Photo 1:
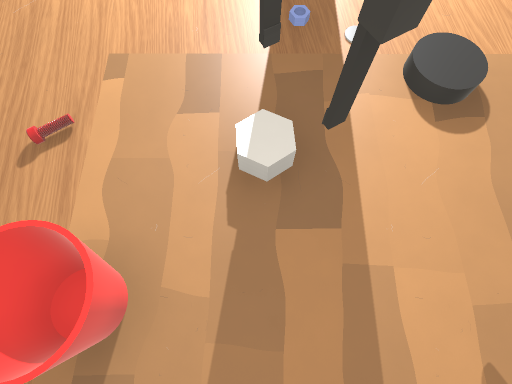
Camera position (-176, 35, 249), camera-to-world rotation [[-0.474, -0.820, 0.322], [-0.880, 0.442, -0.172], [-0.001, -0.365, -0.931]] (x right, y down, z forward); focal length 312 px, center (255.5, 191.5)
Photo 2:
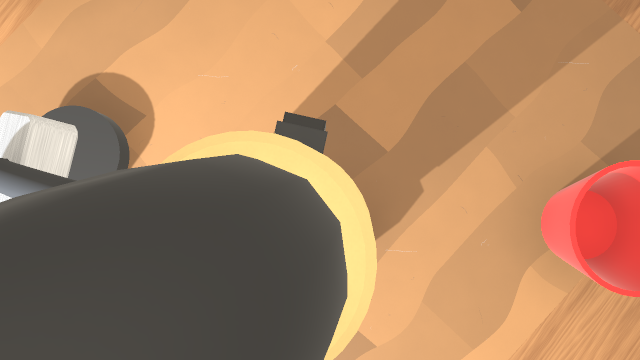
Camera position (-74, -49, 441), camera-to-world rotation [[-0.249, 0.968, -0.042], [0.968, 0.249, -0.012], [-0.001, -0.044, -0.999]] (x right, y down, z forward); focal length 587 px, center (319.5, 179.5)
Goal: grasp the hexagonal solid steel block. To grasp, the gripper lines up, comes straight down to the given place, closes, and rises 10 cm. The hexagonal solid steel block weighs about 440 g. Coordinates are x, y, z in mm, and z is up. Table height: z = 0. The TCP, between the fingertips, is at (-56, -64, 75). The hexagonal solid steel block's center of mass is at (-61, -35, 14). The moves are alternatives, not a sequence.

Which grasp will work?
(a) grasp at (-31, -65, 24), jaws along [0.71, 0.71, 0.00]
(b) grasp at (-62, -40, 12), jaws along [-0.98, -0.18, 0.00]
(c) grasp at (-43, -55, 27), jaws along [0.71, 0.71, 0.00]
(b)
